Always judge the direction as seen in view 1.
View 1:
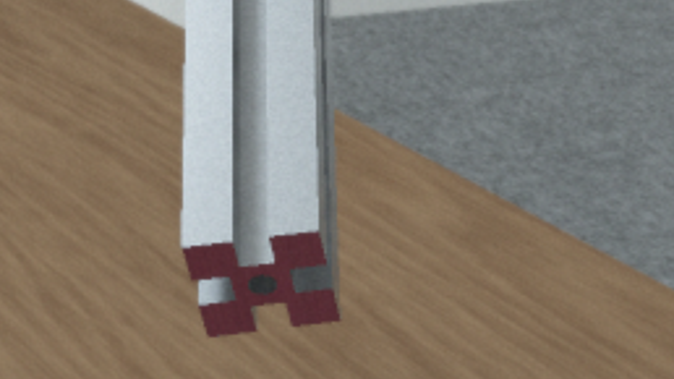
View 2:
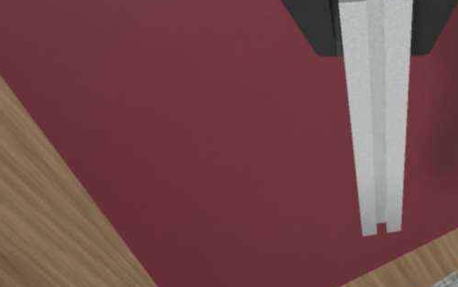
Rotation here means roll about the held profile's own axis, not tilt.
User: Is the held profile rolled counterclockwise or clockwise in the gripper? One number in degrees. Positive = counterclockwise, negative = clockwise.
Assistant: -6
